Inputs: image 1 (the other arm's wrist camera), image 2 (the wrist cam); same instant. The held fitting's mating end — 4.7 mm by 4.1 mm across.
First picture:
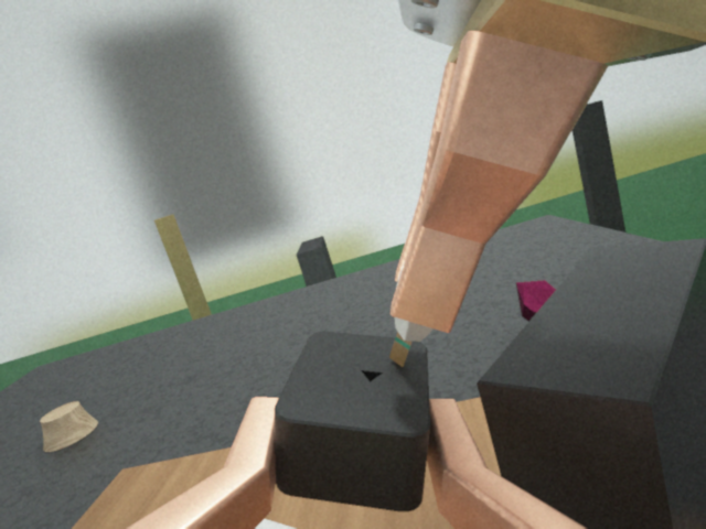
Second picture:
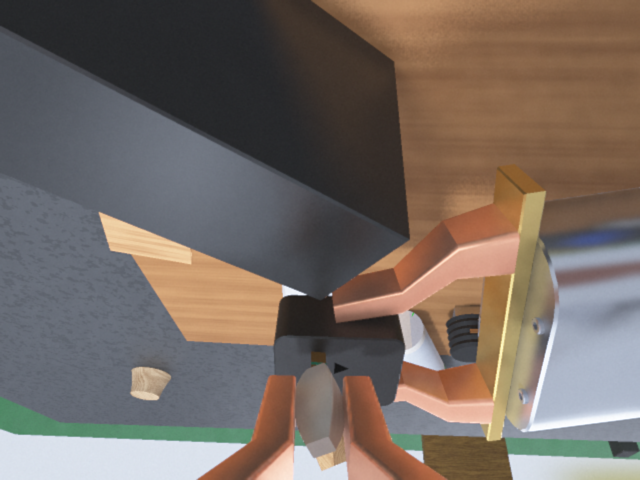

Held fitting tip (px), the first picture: (398, 361)
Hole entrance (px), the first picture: (371, 374)
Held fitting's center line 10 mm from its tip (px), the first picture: (410, 328)
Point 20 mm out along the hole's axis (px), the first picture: (375, 300)
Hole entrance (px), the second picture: (339, 368)
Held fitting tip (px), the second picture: (317, 355)
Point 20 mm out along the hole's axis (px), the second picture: (341, 424)
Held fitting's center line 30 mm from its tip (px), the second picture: (320, 427)
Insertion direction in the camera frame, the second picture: [0.02, -0.54, 0.84]
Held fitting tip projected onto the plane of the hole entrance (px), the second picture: (317, 354)
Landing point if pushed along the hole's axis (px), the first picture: (398, 362)
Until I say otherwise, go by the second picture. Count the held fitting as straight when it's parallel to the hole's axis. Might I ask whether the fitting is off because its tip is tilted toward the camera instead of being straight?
No
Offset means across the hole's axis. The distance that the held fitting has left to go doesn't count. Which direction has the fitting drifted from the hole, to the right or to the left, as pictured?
It has drifted to the left.
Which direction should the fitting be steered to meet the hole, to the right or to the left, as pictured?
It should be steered to the right.
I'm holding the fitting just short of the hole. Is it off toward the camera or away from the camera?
It's off toward the camera.
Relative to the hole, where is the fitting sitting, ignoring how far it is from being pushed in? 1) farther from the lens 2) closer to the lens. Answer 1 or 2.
2
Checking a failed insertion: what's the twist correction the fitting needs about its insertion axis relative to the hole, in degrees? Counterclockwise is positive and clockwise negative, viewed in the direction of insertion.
-25°
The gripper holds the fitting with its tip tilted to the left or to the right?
The tip is tilted to the left.
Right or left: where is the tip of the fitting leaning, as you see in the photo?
left
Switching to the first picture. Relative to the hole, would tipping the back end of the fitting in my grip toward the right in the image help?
No
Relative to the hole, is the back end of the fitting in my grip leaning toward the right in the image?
Yes
